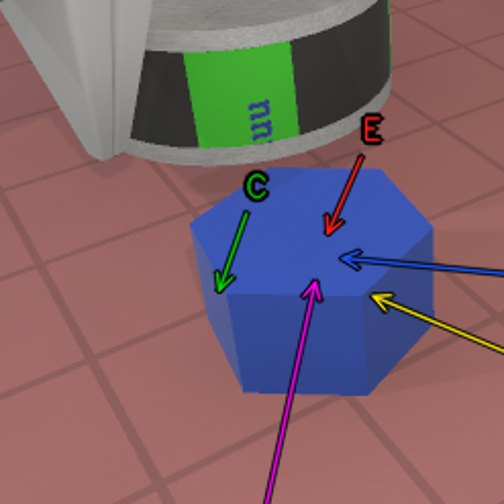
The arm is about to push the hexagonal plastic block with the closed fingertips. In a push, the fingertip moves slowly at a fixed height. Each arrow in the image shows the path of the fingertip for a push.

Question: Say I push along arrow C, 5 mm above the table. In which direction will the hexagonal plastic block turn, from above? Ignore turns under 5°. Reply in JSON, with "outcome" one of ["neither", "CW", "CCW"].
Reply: {"outcome": "CCW"}
